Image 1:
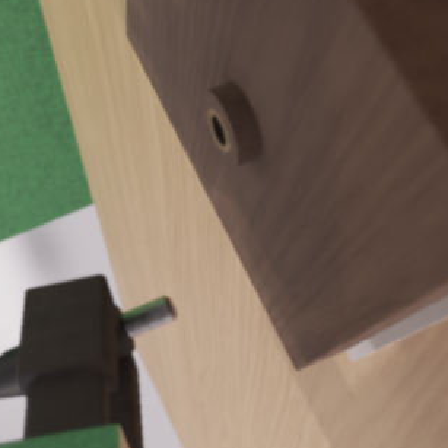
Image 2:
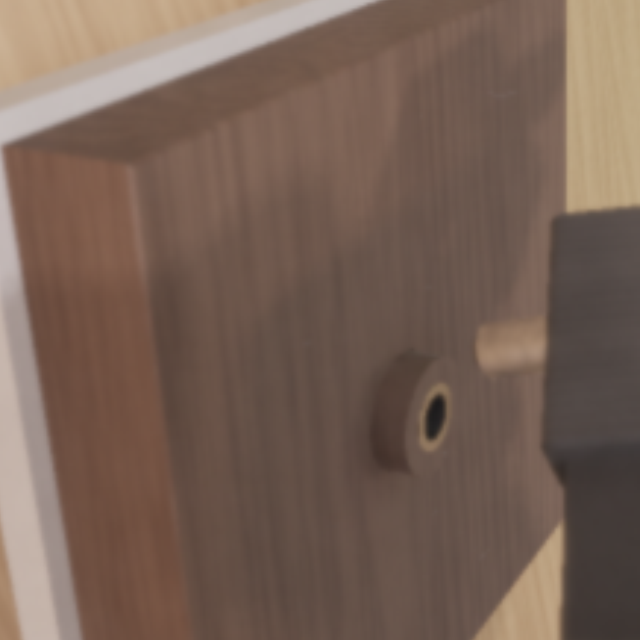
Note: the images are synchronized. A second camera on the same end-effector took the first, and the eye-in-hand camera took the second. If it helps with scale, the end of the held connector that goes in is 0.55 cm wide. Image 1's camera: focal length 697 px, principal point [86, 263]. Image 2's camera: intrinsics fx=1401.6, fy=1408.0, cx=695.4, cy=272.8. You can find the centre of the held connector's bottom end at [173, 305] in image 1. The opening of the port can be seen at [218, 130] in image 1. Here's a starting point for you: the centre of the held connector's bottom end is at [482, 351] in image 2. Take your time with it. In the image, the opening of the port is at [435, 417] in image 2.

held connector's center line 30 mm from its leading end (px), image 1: [42, 361]
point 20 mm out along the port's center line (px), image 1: [115, 172]
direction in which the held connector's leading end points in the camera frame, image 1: [0.88, -0.40, -0.23]
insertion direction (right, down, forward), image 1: [0.92, -0.38, 0.05]
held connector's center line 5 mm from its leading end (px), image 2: [527, 345]
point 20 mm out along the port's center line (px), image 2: [588, 447]
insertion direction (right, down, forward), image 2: [-0.95, -0.15, 0.27]
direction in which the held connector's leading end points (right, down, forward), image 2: [-0.94, 0.13, 0.32]
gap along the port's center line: 17 mm
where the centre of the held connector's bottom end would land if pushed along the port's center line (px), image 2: [326, 323]
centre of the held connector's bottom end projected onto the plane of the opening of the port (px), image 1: [253, 272]
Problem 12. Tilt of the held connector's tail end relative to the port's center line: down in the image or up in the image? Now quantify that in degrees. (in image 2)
up, 16 degrees
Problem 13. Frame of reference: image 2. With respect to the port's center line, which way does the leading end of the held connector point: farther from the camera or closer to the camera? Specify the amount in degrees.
farther, 6 degrees
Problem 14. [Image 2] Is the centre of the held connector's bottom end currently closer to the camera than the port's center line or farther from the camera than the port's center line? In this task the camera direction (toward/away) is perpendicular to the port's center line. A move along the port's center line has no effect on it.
closer
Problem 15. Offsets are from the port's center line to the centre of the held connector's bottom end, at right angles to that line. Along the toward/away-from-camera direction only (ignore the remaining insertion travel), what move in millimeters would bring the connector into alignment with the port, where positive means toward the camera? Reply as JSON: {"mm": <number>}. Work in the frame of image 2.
{"mm": -30}
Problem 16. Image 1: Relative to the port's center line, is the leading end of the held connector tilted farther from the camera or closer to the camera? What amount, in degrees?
closer, 17 degrees
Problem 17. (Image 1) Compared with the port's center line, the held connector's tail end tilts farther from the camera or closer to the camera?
farther
